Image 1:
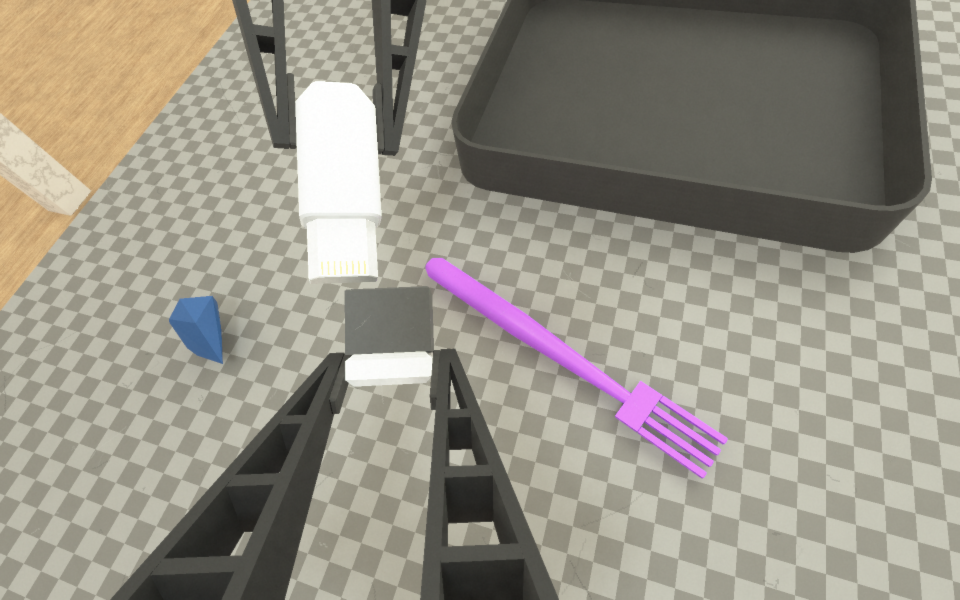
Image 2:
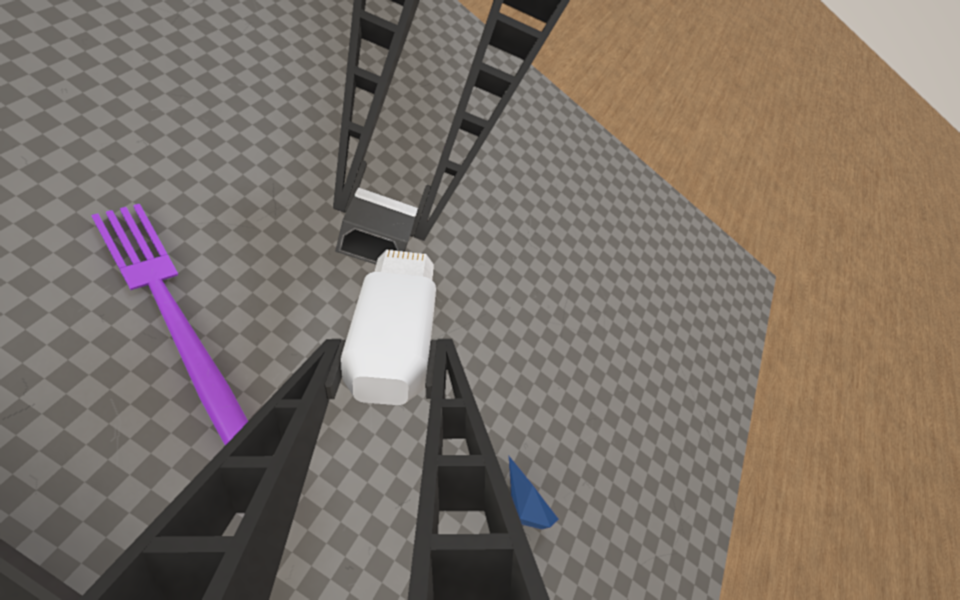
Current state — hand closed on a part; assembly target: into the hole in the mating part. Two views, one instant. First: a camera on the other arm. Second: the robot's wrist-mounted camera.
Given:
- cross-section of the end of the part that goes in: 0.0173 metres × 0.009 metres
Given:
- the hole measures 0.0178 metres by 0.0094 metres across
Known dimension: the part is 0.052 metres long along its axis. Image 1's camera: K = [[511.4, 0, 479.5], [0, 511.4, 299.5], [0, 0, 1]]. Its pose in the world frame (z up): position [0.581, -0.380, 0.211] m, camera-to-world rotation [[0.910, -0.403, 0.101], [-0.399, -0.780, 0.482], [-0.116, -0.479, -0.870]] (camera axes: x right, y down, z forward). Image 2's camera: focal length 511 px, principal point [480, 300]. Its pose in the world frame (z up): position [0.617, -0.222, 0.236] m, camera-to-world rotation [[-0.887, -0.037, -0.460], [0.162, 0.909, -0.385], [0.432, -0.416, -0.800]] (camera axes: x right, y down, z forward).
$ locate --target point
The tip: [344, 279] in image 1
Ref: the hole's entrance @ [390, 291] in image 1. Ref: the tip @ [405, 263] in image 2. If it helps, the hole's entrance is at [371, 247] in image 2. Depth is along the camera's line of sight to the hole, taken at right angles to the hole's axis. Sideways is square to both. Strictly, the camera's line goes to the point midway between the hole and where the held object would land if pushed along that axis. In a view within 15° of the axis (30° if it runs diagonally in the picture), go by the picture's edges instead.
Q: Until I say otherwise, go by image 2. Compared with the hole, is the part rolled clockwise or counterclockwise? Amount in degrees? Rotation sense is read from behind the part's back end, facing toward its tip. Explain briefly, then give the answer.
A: Across its tip, its midline runs from [378, 260] to [433, 266]
Matched to the hole, that would run from [379, 255] to [432, 271]
So it's rolled about 14° counterclockwise
Answer: counterclockwise, 14°
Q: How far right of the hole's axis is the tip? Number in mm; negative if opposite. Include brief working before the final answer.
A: Tip at [405, 263], hole at [371, 247]
Gap along the axis ≈ 3.5 mm
Pushed straight in, it lands at [407, 257]
Its miss has a component of 38.0 px right
Scale that way ≈ 3.2 px/mm
Offset = 38.0 / 3.2 = 11.9 mm
Answer: 11.9
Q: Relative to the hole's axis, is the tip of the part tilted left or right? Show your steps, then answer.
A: Tip at [405, 263]
50 mm back along its center line: [382, 383]
If it were straight, that would be at [375, 381]
The difference has a component of 7.4 px right
At about 4.24 px/mm, that's 7.4 / 4.24 = 1.7 mm
Its back end leans asin(1.7 / 50) = 2° that way, so its tip points left
Answer: left
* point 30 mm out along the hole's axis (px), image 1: [387, 181]
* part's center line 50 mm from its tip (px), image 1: [335, 100]
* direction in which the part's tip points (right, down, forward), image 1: [0.08, 0.99, -0.14]
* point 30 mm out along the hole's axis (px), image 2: [348, 306]
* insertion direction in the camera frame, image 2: [0.03, -0.61, 0.79]
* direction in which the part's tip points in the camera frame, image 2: [0.00, -0.63, 0.78]
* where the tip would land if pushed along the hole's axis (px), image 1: [344, 292]
